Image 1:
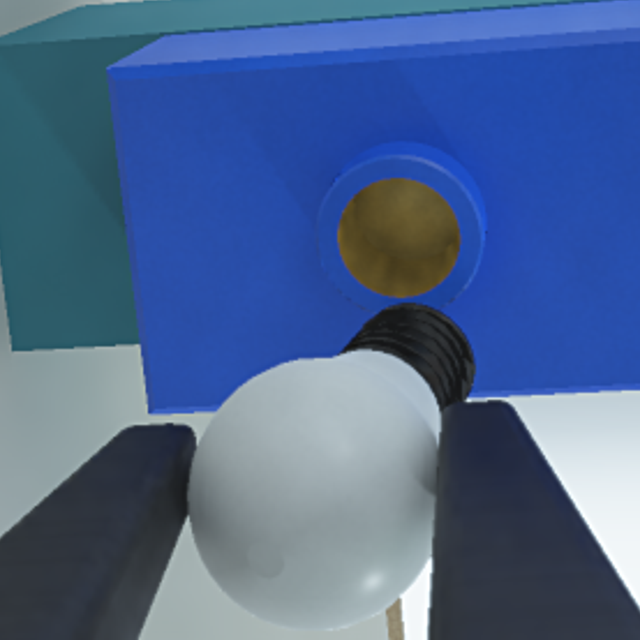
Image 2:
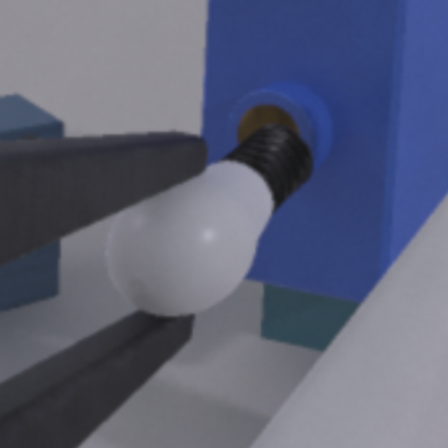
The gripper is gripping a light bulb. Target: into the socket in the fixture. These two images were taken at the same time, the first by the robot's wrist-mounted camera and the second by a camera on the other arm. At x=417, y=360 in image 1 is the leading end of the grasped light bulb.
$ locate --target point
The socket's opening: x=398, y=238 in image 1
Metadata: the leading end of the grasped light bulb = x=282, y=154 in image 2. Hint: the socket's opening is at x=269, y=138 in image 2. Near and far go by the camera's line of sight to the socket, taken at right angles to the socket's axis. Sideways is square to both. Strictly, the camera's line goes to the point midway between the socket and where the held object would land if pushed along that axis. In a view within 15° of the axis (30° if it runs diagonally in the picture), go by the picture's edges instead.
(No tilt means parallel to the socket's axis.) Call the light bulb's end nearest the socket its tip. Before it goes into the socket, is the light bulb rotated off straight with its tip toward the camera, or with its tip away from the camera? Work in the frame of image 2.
It's rotated with its tip toward the camera.

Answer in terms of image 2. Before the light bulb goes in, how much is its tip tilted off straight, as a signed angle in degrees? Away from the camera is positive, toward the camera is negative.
-7°

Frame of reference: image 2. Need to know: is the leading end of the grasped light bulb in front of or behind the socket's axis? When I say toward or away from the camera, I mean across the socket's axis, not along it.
in front

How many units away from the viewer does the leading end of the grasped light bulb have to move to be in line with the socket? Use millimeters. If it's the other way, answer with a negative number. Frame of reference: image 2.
9.9
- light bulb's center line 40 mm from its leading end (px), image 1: x=266, y=558
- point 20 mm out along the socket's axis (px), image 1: x=378, y=297
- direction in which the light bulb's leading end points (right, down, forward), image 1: [0.30, -0.16, 0.94]
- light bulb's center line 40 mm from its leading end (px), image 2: x=137, y=285
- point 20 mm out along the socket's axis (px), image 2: x=203, y=171
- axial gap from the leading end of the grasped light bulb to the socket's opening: 11.3 mm
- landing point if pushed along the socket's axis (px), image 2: x=316, y=136
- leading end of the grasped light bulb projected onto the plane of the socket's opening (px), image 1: x=425, y=322
